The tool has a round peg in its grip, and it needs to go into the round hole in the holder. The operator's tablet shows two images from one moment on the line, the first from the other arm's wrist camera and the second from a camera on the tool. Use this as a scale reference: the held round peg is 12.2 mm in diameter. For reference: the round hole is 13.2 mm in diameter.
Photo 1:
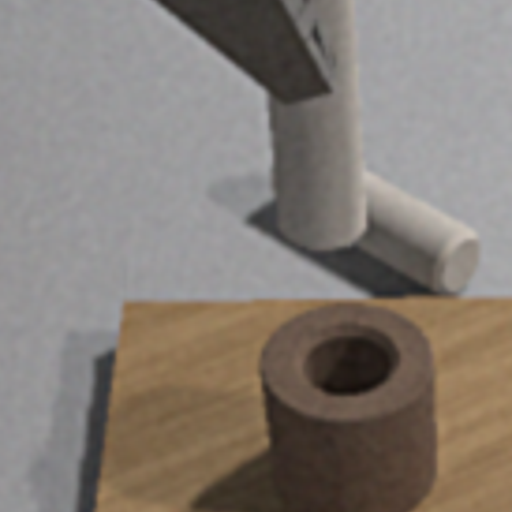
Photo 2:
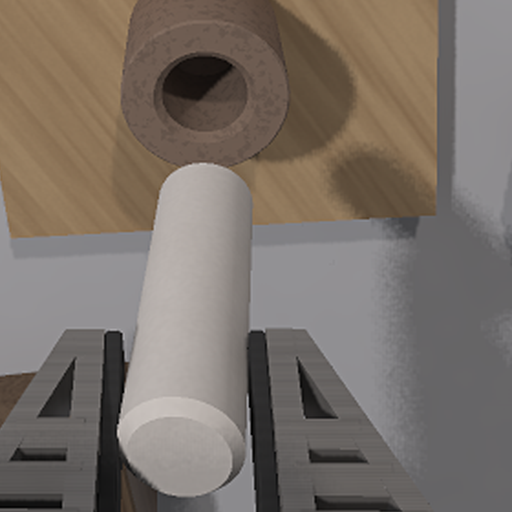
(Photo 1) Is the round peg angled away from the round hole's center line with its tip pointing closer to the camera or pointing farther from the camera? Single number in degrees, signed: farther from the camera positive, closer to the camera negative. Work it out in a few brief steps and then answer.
If it were straight, the round peg would be seen about 51° from end-on
It's seen about 56° from end-on
Its tail end leans 56 - 51 = 5° farther from the camera, so its tip points closer to the camera
Final answer: -5

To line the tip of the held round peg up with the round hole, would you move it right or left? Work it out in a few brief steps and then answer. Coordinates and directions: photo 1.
Tip at (323, 230), round hole at (346, 359)
Gap along the axis ≈ 23.6 mm
Pushed straight in, it lands at (334, 358)
Its miss has a component of 12.1 px left
Scale that way ≈ 6.77 px/mm
Offset = 12.1 / 6.77 = 1.8 mm
Final answer: Right

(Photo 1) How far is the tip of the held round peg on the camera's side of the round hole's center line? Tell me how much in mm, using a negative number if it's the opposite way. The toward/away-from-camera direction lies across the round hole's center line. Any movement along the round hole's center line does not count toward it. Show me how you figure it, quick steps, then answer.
Photo 1: tip at (323, 230), round hole at (346, 359)
Photo 2: tip at (206, 198), round hole at (204, 98)
Let g be the gap along the axis, d the offset away from photo 1's camera, and s the offset to the right in photo 1
s ≈ -1.8 mm
In photo 1 it looks 17.7 mm out along the axis: 0.74 g + 0.67 d = 17.7
In photo 2 it looks -0.2 mm across the axis (right is positive): -0.99 d - 0.13 s = -0.2
Solving: g = 23.5 mm, d = 0.4 mm
Final answer: -0.4

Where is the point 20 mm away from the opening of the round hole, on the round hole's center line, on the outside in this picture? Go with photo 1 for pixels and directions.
(338, 251)

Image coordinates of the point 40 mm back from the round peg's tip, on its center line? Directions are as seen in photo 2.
(180, 446)

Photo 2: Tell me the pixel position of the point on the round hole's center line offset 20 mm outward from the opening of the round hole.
(207, 171)

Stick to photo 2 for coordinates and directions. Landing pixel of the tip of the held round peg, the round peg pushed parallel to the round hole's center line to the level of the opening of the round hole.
(203, 108)

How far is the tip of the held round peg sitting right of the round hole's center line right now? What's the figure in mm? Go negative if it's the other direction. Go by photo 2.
-0.2

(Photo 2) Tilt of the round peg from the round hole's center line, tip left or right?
Right

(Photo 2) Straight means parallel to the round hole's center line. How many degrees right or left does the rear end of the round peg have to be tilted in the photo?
4° right.
